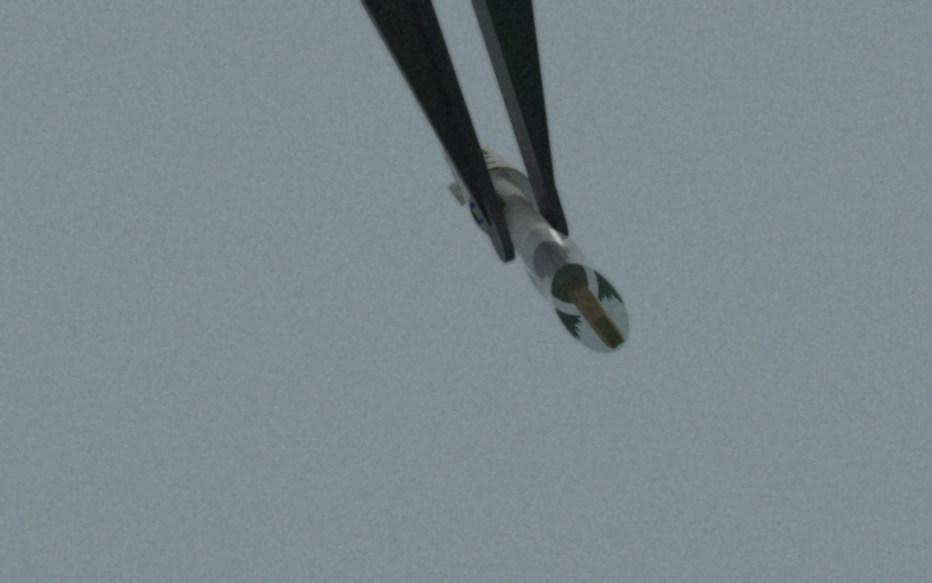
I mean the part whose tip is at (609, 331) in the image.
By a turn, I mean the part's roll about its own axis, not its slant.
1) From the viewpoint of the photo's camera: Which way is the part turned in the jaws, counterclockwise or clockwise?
Counterclockwise

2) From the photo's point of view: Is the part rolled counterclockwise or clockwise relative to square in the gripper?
Counterclockwise

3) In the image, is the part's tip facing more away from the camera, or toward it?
Toward
